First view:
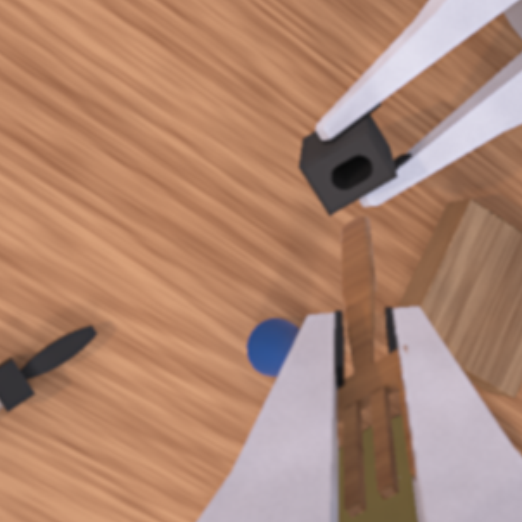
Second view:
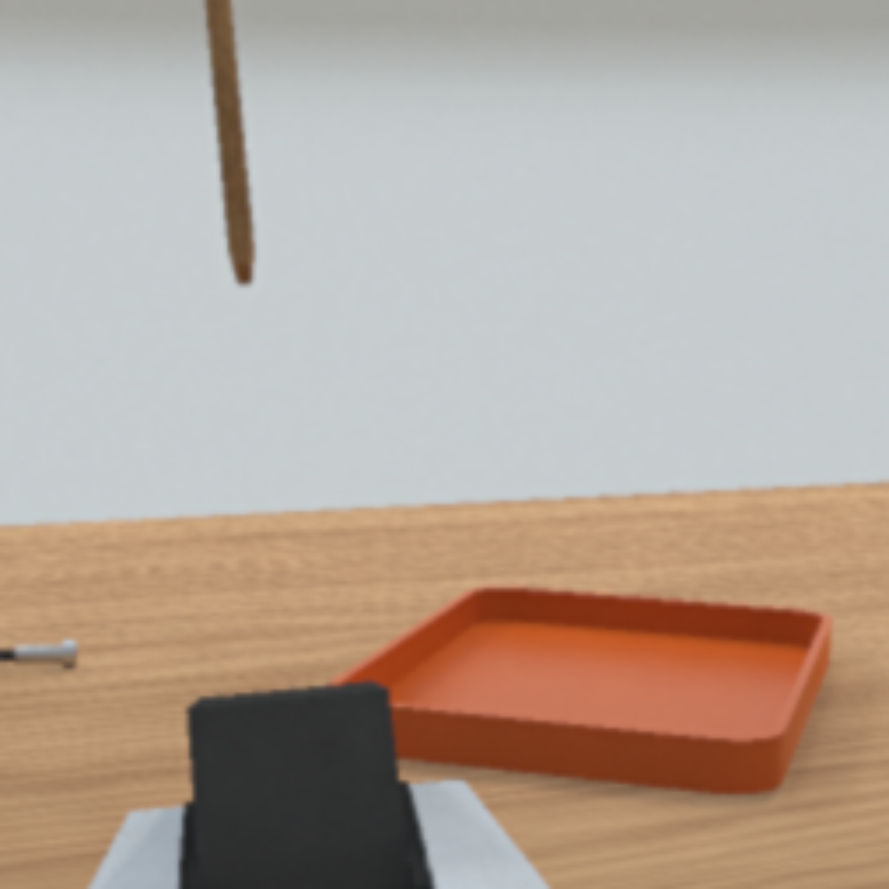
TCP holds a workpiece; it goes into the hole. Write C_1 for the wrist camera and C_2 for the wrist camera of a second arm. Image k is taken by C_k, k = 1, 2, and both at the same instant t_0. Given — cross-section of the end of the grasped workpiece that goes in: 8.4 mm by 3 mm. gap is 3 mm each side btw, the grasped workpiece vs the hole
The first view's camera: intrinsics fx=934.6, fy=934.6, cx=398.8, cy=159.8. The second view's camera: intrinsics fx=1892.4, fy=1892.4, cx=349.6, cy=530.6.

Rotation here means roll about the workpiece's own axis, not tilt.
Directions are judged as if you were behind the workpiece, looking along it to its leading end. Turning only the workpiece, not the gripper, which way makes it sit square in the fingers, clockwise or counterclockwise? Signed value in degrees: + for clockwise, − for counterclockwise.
27
